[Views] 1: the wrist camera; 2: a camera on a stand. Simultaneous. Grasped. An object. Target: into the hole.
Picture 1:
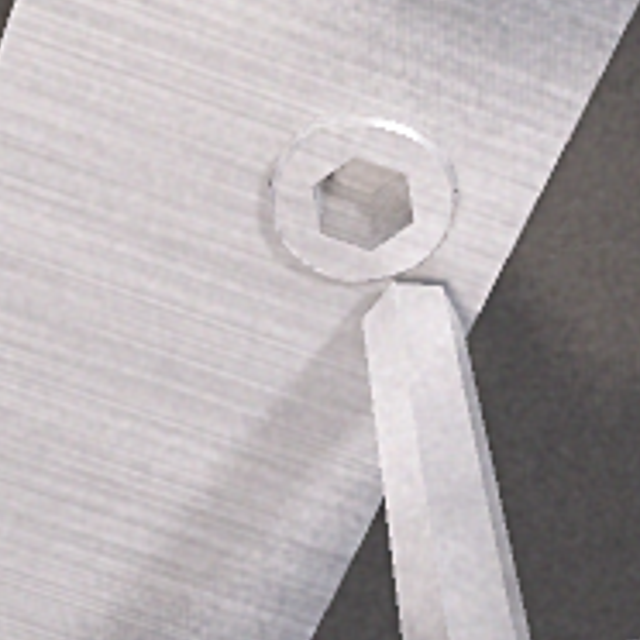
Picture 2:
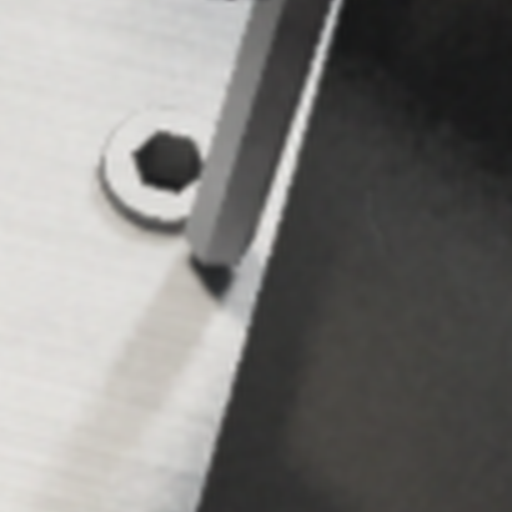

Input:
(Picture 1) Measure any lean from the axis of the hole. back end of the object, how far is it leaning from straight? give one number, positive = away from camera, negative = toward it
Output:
-3°
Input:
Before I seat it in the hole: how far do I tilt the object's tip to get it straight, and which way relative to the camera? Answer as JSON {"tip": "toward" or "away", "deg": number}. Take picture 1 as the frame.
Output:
{"tip": "toward", "deg": 3}
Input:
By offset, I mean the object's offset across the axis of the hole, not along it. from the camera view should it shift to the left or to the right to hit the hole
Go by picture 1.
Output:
to the left
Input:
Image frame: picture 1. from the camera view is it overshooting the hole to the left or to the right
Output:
to the right
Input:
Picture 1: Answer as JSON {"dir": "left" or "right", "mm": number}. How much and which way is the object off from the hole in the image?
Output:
{"dir": "right", "mm": 3.4}
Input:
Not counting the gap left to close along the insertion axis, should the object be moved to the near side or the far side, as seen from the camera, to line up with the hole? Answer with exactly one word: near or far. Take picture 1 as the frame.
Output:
near
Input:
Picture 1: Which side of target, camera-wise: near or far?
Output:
Far.
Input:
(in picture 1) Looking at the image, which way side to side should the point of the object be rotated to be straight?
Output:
Right
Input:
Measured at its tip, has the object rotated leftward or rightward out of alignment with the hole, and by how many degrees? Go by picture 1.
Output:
Leftward, 4°
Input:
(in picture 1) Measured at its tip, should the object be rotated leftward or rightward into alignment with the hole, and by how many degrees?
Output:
Rightward, 4°
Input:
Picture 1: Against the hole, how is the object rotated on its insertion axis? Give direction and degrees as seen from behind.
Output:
Anticlockwise 16°
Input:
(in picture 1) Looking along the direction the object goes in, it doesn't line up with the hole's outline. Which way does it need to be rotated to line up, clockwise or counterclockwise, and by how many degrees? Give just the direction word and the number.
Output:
clockwise 16
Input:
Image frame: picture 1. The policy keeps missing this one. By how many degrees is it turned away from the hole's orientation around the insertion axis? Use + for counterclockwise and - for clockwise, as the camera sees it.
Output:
16°
